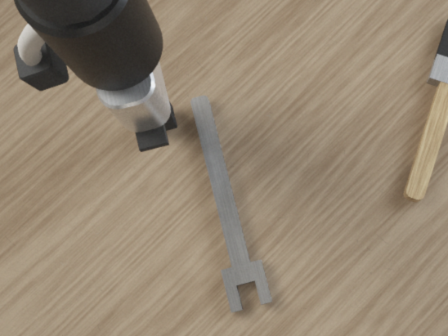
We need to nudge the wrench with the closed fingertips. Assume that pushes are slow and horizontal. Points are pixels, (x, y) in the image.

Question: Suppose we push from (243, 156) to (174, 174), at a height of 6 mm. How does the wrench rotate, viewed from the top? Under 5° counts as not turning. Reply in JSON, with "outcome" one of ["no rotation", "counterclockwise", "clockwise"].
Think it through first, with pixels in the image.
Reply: In the image, it goes mostly left.
The center of mass is at (227, 209).
The push's line passes above the center of mass.
Pushing left, above the center of mass, turns it counterclockwise.
Answer: {"outcome": "counterclockwise"}
